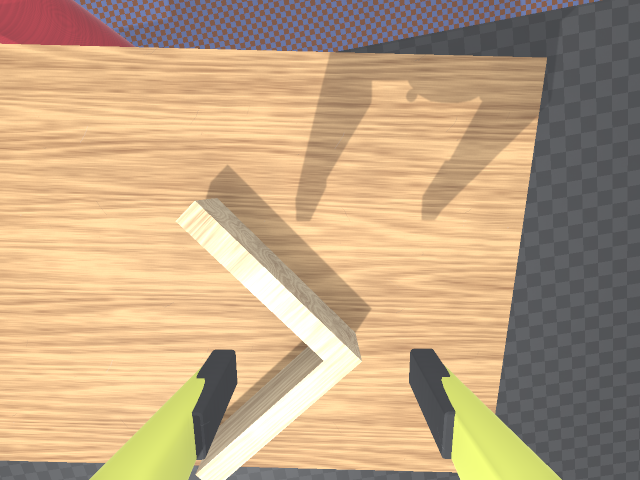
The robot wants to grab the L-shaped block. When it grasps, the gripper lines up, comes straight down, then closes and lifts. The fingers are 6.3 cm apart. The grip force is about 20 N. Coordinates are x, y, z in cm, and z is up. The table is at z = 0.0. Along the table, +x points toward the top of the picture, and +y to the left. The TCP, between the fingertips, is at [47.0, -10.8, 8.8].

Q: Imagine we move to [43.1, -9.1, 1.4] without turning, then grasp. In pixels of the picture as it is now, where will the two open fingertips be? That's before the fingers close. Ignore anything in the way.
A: [245, 353] and [345, 352]

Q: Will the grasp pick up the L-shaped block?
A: No.

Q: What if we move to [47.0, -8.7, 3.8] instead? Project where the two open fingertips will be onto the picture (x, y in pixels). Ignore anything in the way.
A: [222, 311] and [341, 310]

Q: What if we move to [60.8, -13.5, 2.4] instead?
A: [312, 35] and [441, 34]

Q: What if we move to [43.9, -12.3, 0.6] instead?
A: [297, 335] and [394, 334]

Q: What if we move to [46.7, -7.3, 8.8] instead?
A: [141, 374] and [312, 373]
